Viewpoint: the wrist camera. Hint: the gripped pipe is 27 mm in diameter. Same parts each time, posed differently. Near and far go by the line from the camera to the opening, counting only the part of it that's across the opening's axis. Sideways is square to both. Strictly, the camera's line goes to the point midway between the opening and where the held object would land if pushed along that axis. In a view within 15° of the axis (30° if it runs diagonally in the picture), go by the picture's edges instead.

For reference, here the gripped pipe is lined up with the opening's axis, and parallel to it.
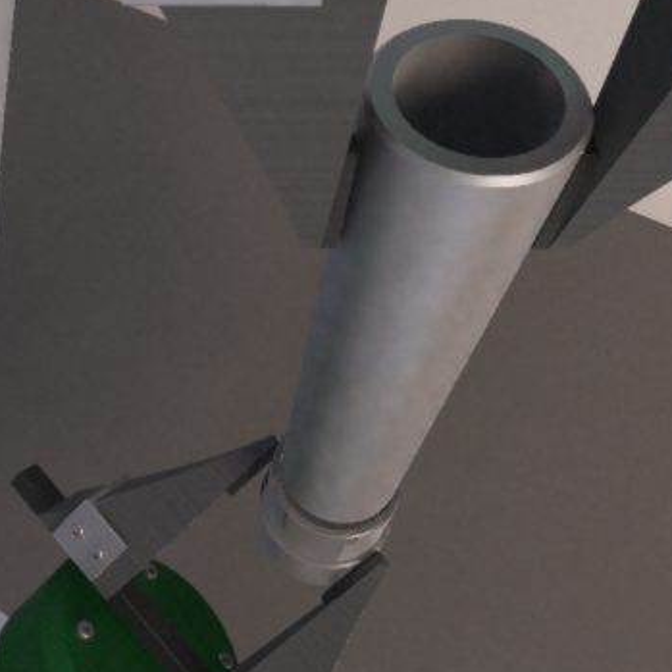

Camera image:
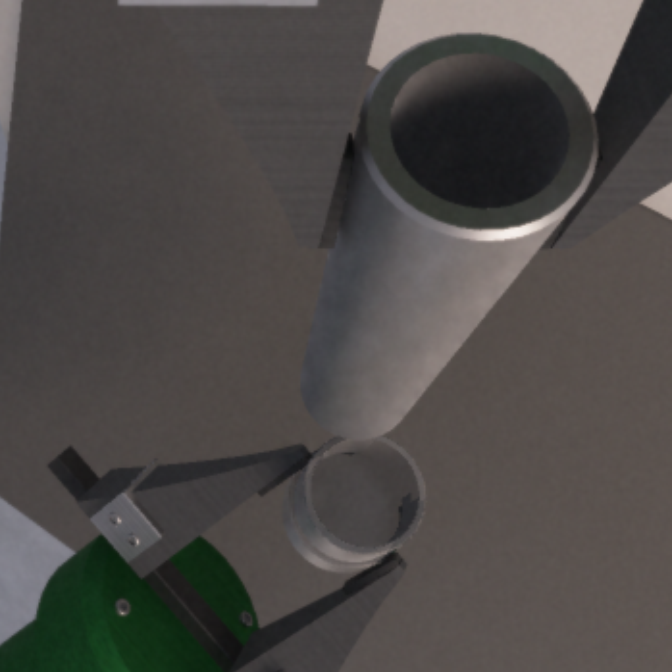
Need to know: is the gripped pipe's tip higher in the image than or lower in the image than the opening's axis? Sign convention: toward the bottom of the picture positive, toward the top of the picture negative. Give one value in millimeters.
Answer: -22.5
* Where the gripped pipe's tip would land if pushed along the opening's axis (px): [342, 404]

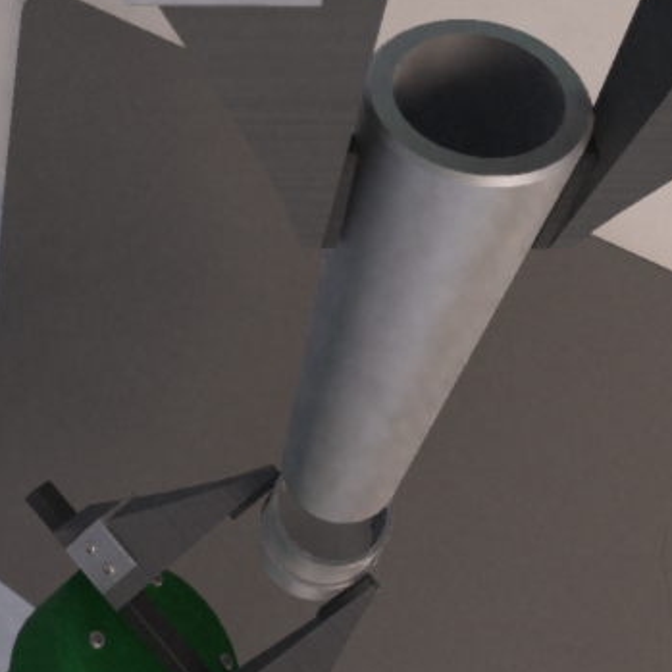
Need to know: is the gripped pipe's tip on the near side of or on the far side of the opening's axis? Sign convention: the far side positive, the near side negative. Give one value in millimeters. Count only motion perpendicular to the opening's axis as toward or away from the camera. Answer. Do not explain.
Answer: 1.5
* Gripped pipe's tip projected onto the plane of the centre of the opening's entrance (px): [325, 495]

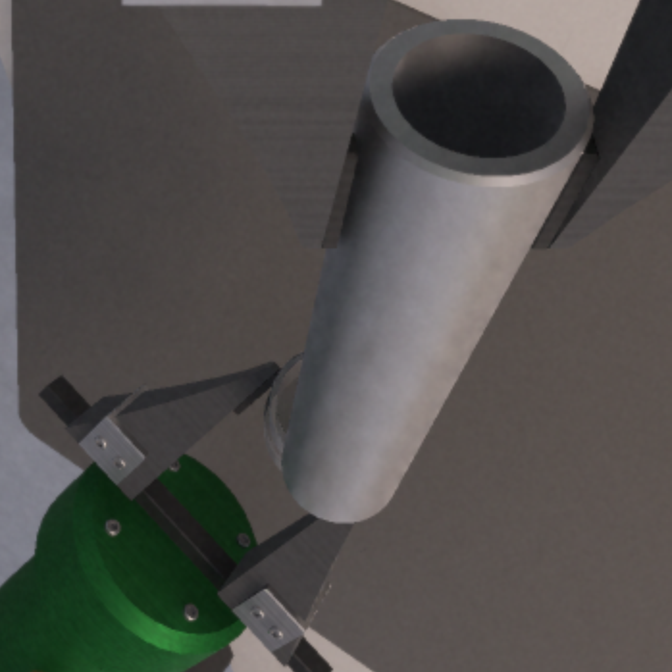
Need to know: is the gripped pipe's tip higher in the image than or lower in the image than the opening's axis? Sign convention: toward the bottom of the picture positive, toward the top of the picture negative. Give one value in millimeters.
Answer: 17.5
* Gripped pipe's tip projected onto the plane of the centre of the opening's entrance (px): [335, 474]

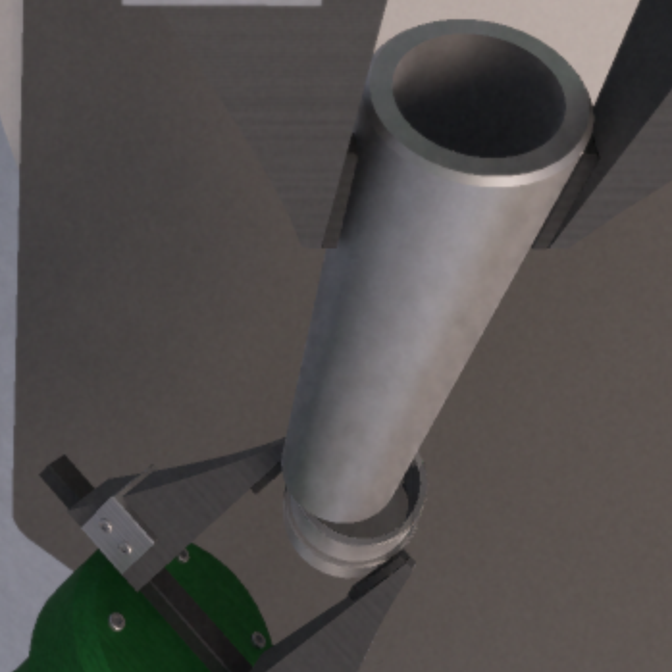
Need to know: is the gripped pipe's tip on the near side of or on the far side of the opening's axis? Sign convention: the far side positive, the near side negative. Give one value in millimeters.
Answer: 0.5
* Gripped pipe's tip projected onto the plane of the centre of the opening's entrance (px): [339, 468]

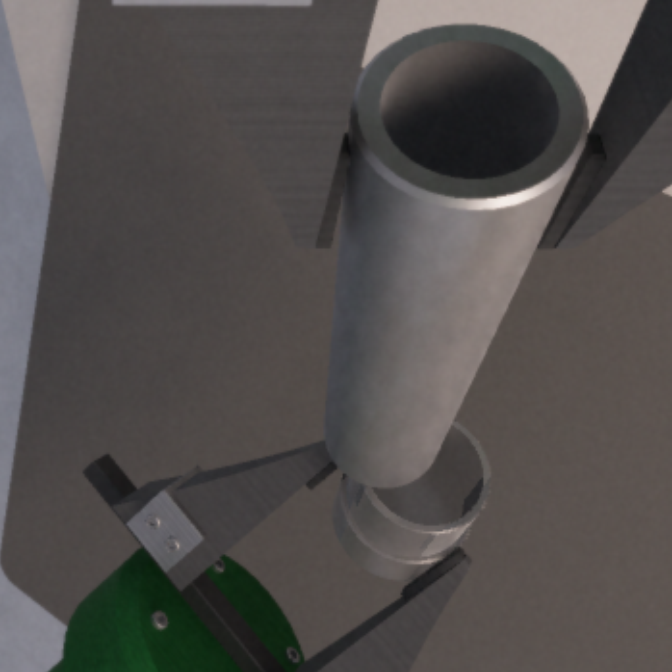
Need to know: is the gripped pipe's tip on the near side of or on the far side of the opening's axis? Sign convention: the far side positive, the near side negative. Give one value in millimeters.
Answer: 1.1
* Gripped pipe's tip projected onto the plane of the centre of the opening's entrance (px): [378, 439]
